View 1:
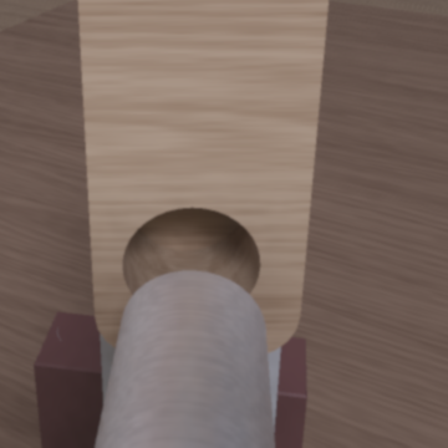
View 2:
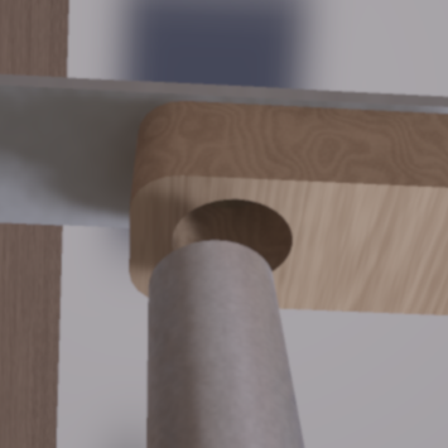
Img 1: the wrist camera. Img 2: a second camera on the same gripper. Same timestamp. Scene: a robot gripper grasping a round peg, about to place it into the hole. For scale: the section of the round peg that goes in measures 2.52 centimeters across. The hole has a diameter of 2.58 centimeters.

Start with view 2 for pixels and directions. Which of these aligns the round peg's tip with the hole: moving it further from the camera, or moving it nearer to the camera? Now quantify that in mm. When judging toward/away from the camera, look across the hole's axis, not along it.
0.4 mm further
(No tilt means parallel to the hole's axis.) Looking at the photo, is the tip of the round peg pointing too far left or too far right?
It's pointing too far left.
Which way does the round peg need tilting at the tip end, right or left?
Right
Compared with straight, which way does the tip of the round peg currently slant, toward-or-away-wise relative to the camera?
Away from the camera
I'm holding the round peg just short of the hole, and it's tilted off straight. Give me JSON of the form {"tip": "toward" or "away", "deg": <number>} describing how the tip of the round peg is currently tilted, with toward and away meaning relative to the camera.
{"tip": "away", "deg": 5}
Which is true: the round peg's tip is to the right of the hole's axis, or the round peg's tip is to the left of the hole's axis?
Left
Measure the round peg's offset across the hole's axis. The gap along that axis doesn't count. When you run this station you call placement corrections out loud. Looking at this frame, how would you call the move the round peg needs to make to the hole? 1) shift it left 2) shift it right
2
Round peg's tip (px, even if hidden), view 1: (193, 325)
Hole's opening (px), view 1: (191, 266)
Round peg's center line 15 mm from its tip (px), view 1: (189, 385)
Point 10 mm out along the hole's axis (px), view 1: (193, 301)
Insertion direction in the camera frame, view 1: [0.01, -0.41, 0.91]
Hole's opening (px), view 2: (232, 242)
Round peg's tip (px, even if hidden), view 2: (210, 280)
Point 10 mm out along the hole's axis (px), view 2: (234, 279)
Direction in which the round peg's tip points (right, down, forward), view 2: [-0.05, -0.53, 0.85]
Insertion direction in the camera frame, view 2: [0.00, -0.60, 0.80]
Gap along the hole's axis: 10.6 mm
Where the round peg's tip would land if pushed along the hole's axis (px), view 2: (210, 242)
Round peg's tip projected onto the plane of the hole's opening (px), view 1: (191, 287)
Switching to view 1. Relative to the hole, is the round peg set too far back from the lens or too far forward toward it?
Too far back from the lens, 4.8 mm.
